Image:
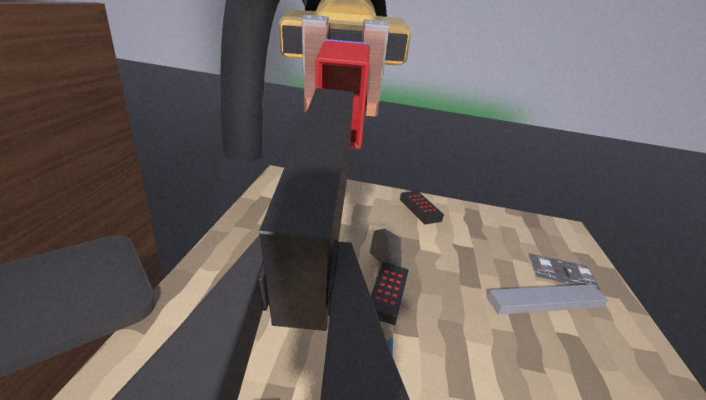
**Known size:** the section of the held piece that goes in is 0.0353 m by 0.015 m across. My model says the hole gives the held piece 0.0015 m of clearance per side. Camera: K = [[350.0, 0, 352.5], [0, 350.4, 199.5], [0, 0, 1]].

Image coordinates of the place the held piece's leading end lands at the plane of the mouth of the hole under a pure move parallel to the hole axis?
x=338, y=106
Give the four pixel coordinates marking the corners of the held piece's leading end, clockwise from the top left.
x=317, y=88, x=353, y=92, x=347, y=165, x=316, y=162
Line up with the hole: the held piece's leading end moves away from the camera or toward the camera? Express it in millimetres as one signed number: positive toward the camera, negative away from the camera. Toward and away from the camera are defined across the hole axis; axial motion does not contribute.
0
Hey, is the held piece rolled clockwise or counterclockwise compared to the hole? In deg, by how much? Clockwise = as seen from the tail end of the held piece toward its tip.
0°
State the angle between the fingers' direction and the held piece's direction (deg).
1°
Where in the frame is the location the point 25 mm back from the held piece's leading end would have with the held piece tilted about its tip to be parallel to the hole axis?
x=326, y=161
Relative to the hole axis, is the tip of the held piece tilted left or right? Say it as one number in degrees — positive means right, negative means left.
0
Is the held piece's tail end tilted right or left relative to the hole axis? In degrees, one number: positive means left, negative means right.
0
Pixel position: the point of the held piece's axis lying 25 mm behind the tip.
x=326, y=161
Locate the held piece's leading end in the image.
x=333, y=130
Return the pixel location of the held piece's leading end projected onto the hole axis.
x=334, y=131
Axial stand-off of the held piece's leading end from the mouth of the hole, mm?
25 mm
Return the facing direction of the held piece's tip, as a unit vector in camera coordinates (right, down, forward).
[0.06, -0.62, 0.79]
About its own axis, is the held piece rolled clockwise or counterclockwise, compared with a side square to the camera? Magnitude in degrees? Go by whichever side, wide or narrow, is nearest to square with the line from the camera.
counterclockwise, 10°
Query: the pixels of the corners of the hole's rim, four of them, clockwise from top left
x=321, y=65, x=361, y=68, x=355, y=144, x=320, y=141
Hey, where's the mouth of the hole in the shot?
x=339, y=107
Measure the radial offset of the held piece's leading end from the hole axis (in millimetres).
1 mm
